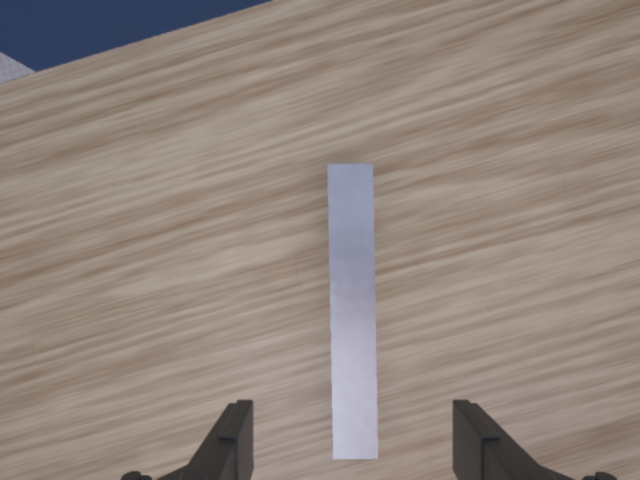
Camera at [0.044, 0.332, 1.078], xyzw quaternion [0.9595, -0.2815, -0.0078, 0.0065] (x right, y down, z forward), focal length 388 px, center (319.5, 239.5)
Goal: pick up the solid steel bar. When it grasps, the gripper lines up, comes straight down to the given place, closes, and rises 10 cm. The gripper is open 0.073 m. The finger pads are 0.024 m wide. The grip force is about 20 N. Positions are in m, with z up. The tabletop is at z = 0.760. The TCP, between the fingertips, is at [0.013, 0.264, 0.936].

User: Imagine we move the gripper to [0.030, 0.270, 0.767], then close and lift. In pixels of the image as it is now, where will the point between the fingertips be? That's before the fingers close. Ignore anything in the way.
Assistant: [351, 307]

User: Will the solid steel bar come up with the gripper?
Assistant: Yes.
